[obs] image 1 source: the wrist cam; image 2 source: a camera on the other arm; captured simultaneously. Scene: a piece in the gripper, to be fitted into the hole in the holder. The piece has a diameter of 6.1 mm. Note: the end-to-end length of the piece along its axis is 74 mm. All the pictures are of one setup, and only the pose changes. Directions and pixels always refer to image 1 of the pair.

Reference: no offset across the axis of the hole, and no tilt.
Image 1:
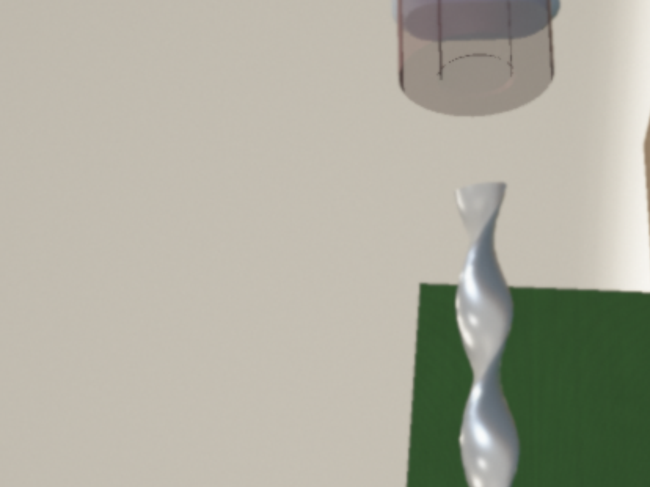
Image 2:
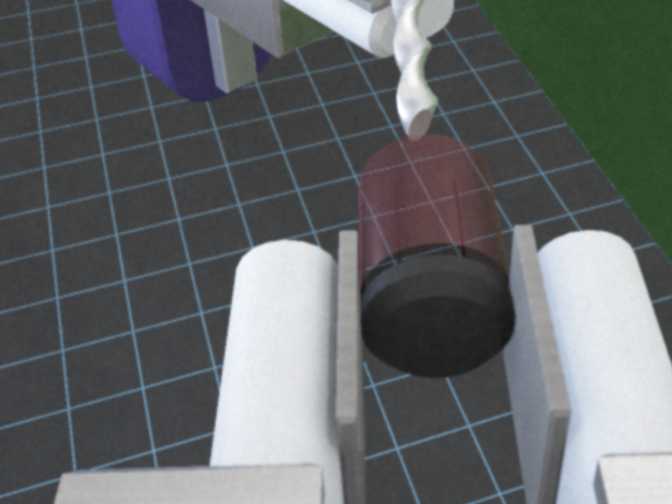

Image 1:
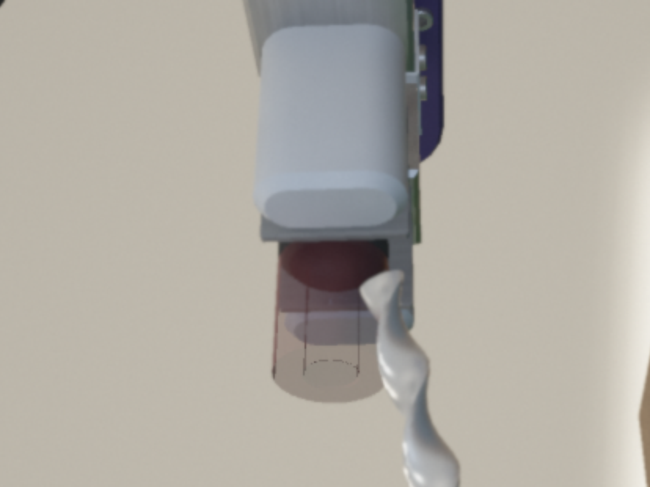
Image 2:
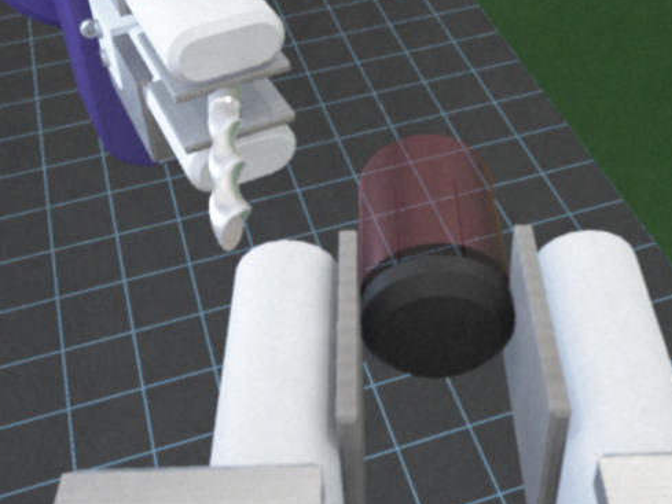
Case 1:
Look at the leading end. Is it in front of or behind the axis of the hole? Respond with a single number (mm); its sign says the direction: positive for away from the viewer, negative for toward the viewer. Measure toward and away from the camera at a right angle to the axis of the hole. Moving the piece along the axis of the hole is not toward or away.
-27.6
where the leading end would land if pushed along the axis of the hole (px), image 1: (381, 268)
